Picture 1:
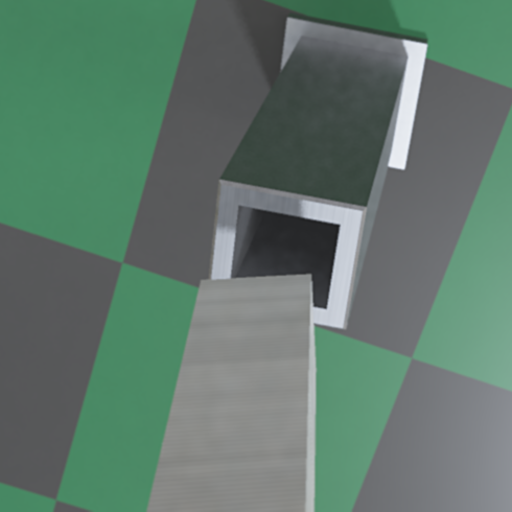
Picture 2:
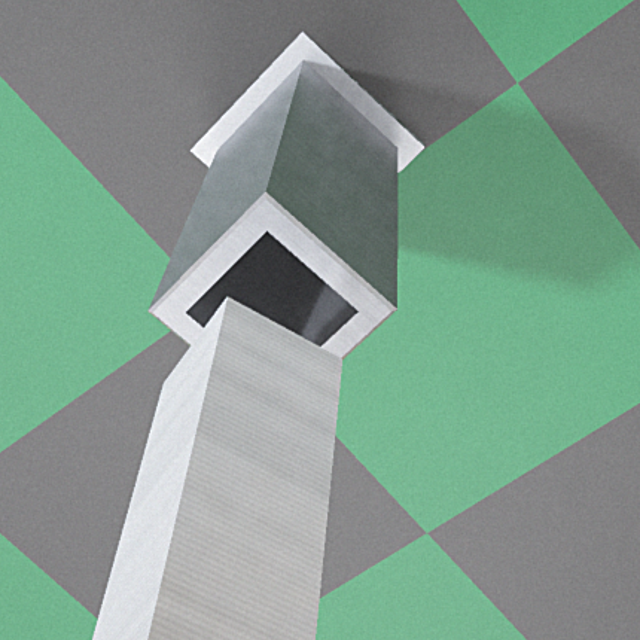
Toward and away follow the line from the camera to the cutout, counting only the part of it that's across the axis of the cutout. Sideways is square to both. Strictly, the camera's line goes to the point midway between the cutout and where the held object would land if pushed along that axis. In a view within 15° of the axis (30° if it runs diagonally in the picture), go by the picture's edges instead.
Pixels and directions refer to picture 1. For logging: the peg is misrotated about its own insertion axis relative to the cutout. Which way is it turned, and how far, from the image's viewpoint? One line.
counterclockwise 10 degrees
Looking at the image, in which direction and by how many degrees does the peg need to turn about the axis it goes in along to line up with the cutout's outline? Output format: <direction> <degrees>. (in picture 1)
clockwise 10
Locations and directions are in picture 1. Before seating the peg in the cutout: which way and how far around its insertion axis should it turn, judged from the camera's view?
clockwise 10°
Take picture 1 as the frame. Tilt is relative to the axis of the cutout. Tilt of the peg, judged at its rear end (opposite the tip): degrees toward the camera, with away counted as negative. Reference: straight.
8°
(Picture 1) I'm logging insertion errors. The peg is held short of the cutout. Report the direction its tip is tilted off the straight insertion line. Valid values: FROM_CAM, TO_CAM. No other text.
FROM_CAM
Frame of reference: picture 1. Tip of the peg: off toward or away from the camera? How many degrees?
Away, 8°
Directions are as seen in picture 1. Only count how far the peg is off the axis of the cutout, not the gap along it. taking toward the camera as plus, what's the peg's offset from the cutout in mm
-0.7 mm
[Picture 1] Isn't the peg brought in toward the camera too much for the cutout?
No
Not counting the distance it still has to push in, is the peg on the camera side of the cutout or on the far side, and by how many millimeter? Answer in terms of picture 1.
On the far side, 0.7 mm.
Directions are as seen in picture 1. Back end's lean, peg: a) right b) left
a
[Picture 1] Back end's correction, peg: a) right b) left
b
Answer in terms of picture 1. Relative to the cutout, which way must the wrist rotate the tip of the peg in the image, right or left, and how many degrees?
Right, 7 degrees
